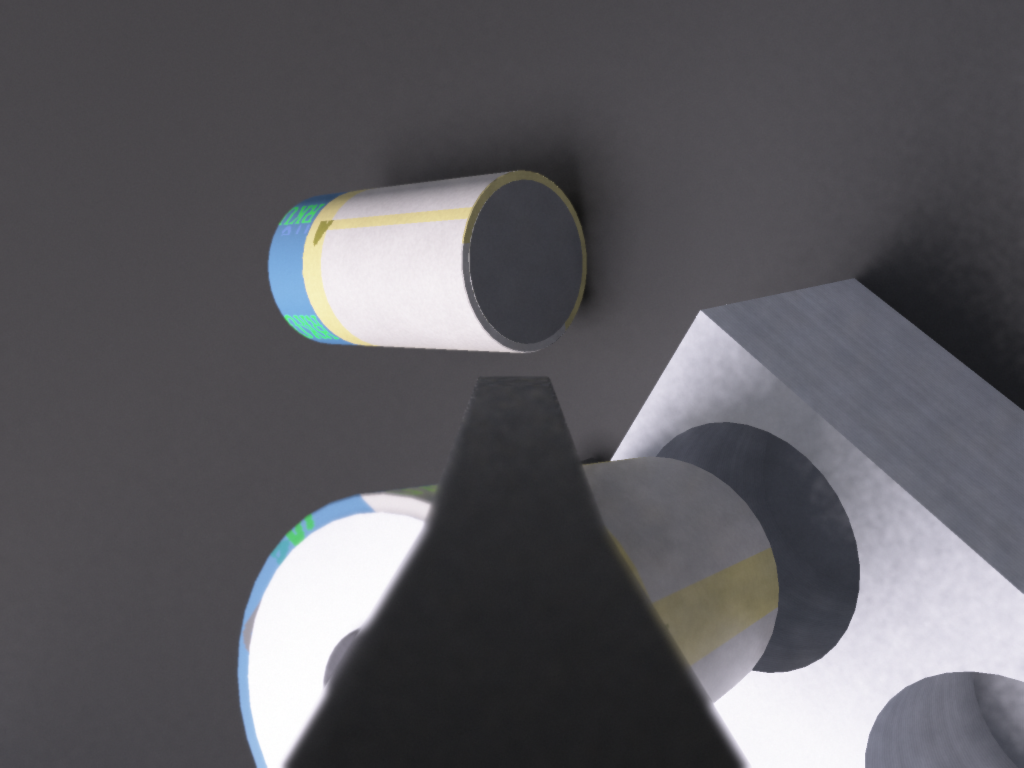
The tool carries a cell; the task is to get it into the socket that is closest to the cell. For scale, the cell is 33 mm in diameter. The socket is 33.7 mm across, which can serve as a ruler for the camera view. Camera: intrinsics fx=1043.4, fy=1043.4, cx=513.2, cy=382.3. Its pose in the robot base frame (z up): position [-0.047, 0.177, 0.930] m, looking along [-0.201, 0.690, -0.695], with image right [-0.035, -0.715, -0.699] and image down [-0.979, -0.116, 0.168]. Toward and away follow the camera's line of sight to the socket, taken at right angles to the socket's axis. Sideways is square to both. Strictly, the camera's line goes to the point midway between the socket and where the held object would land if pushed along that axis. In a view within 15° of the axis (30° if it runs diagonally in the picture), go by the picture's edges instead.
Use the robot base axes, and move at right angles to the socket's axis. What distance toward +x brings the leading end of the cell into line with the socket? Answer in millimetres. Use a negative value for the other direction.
4.6

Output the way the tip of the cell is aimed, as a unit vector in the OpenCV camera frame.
[0.48, 0.01, 0.88]

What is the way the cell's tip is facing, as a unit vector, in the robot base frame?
[-0.21, 0.26, -0.94]

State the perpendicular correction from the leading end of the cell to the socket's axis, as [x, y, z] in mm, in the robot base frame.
[4.6, -8.5, 0.0]

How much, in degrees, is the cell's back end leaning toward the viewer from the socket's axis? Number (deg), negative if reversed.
19.3

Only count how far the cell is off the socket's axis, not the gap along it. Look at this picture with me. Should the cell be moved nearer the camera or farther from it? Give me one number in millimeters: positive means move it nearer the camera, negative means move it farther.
+9.6 mm

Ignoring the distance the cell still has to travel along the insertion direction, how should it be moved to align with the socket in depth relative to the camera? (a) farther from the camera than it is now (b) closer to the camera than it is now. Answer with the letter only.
b

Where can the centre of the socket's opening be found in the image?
(738,548)

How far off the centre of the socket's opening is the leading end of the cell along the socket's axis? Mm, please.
6.8 mm

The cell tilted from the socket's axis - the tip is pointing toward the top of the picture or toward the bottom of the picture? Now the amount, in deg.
down, 1.2°

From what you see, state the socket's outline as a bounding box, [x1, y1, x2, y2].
[637, 422, 859, 672]

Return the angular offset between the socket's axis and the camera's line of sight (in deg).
37.6°

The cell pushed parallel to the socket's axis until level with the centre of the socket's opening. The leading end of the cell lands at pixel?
(685,565)

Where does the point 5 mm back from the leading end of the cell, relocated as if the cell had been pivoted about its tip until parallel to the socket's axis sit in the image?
(632,592)

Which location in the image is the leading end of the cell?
(655,580)

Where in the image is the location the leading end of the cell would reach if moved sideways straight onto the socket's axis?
(709,562)
